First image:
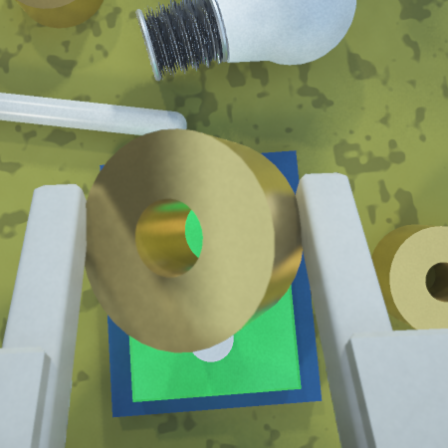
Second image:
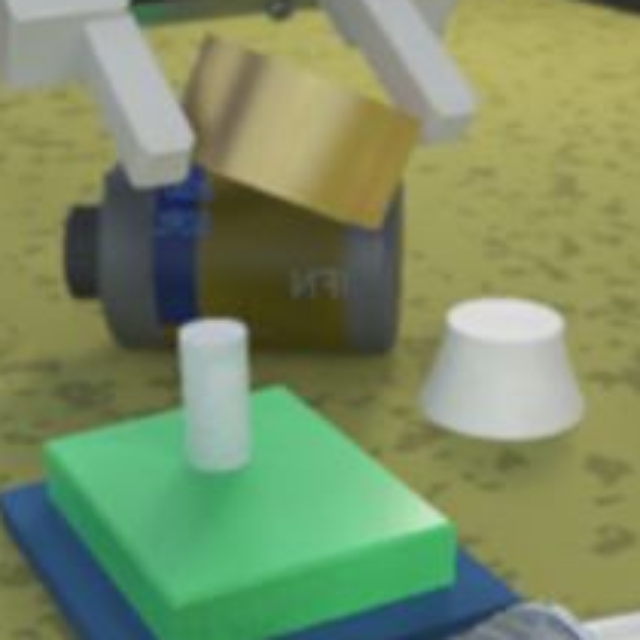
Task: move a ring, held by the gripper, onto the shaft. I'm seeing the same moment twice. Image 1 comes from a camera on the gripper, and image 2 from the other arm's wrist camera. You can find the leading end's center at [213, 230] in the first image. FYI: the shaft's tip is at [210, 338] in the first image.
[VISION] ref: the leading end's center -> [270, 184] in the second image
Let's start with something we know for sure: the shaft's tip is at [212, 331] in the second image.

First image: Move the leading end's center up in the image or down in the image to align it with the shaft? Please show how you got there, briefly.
Leading end at [213, 230], shaft at [210, 338]
Gap along the axis ≈ 35.5 mm
Pushed straight on, it lands at [207, 224]
Its miss has a component of 113.4 px up in the image
Scale that way ≈ 3.81 px/mm
Offset = 113.4 / 3.81 = 29.8 mm
Final answer: Down

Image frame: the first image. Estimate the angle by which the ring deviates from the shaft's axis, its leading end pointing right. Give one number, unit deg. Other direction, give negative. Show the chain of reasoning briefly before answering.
Leading end at [213, 230]
10 mm back along its center line: [190, 234]
If it were straight, that would be at [215, 233]
The difference has a component of 25.2 px left
At about 5.61 px/mm, that's 25.2 / 5.61 = 4.5 mm
Its back end leans asin(4.5 / 10) = 27° that way, so its leading end points right
Final answer: 27

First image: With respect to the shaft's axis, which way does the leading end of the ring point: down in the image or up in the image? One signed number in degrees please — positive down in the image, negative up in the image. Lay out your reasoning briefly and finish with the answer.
Leading end at [213, 230]
10 mm back along its center line: [190, 234]
If it were straight, that would be at [215, 233]
The difference has a component of 1.2 px down in the image
At about 5.69 px/mm, that's 1.2 / 5.69 = 0.2 mm
Its back end leans asin(0.2 / 10) = 1° that way, so its leading end points up in the image
Final answer: -1
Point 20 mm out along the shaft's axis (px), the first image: [214, 362]
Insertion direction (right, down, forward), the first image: [0.00, 0.13, 0.99]
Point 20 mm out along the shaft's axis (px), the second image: [207, 228]
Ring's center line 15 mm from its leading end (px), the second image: [308, 95]
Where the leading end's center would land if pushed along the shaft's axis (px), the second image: [277, 391]

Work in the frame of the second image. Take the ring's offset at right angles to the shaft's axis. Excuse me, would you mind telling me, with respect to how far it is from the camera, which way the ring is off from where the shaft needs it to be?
Too near the camera

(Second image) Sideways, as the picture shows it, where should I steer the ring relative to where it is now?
Further left

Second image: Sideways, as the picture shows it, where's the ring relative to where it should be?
Too far right
